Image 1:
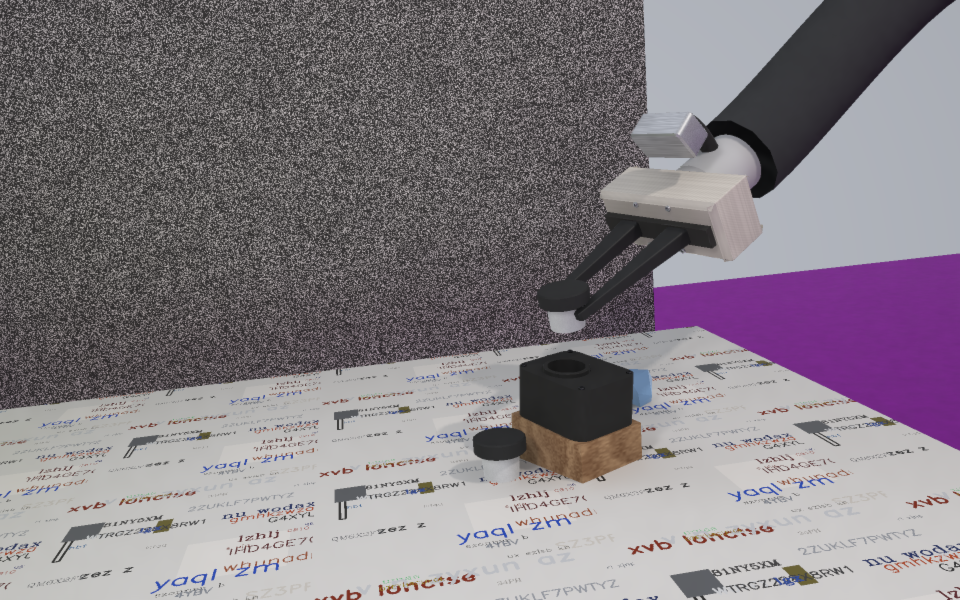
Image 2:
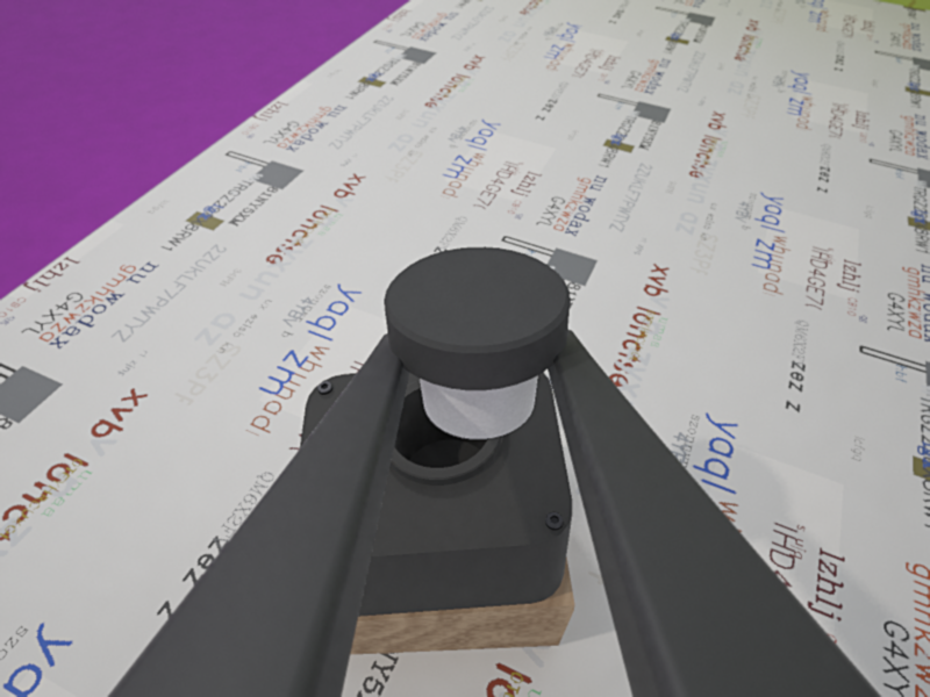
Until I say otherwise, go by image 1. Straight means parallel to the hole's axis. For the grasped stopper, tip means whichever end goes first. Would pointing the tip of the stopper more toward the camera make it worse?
No
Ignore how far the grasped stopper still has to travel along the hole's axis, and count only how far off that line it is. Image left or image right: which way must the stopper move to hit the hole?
Image left
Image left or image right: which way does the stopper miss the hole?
Image right
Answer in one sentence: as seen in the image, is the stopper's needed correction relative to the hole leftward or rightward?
Its needed correction is leftward.
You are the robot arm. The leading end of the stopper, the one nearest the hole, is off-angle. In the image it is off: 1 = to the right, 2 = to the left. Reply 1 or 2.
1
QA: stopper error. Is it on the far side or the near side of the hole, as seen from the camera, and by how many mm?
Far side, 16.2 mm
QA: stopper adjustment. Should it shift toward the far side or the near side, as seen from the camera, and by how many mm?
Near side, 16.2 mm
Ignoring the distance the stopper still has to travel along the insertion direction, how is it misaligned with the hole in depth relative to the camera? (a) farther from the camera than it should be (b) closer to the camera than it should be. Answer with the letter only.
a
